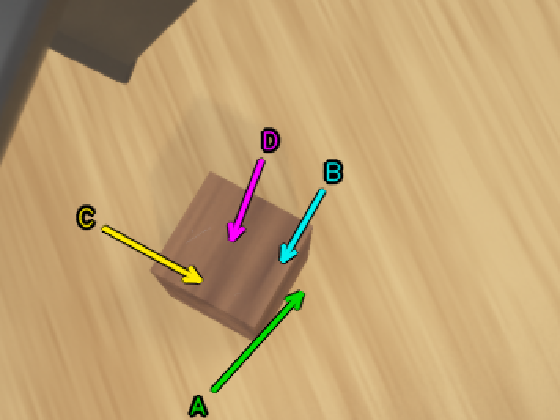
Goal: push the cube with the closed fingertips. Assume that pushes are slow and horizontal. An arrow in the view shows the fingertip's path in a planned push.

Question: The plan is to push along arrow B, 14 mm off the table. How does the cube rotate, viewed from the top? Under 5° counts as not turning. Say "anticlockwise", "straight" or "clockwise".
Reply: clockwise

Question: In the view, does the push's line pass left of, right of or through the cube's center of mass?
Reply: Right of it

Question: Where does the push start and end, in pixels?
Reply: From (322, 191) to (283, 260)
